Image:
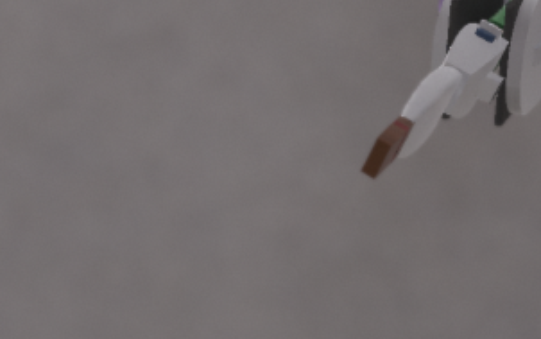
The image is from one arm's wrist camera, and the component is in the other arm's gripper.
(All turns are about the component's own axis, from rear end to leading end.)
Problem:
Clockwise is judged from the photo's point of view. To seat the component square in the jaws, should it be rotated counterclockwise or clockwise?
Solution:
counterclockwise

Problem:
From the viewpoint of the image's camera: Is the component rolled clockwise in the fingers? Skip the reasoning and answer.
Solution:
yes

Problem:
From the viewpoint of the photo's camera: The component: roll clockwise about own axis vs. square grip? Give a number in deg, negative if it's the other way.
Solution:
23

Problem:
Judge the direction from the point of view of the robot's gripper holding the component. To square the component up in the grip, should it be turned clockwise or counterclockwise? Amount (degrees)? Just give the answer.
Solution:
23° clockwise
